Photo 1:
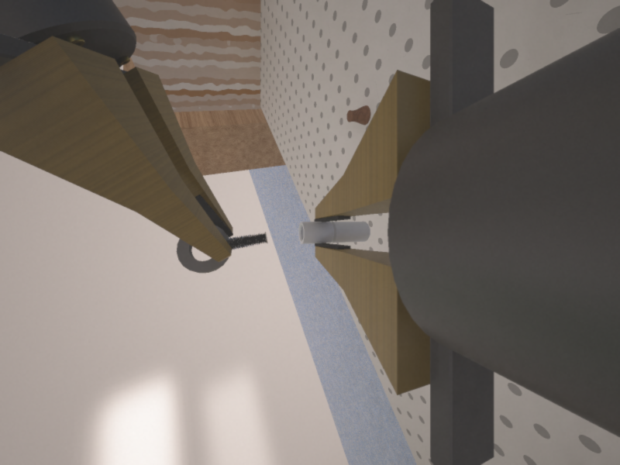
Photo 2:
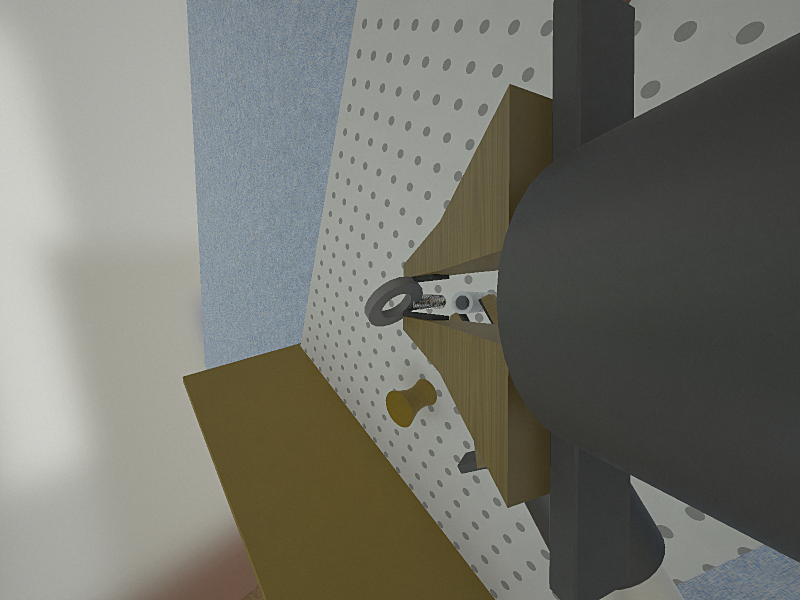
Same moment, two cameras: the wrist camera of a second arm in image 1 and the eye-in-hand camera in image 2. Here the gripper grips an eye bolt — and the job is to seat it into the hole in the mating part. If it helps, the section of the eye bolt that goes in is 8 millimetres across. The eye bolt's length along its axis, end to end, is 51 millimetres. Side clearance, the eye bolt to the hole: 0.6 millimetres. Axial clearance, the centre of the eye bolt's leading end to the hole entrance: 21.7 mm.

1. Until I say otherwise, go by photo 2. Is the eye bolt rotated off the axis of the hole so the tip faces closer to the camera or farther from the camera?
closer

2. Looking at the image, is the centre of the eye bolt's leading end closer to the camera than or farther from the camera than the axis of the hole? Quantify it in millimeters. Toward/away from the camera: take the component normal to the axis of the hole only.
farther, 3.3 mm

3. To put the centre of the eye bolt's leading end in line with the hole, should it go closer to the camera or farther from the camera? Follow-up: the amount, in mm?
closer, 3.3 mm

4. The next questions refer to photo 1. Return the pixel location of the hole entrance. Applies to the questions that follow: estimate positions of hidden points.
[301, 232]

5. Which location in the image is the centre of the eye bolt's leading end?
[266, 237]

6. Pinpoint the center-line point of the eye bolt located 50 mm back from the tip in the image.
[179, 252]

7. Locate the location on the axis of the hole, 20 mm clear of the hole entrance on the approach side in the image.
[269, 233]

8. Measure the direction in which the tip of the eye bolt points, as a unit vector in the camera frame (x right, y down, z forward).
[0.96, -0.17, 0.21]

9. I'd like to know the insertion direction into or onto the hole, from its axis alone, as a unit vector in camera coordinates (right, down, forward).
[0.96, -0.02, 0.29]

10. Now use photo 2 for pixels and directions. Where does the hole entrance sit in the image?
[461, 302]

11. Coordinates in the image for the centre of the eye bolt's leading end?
[440, 301]

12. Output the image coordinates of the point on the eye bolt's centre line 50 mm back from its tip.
[371, 302]

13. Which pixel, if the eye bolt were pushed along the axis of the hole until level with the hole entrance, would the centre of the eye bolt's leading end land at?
[456, 301]

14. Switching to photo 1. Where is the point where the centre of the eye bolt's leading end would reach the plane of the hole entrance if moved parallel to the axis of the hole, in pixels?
[300, 236]

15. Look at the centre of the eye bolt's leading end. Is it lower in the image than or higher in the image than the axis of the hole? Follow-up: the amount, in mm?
lower, 2.4 mm

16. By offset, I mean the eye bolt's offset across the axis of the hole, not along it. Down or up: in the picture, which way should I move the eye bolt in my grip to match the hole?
up
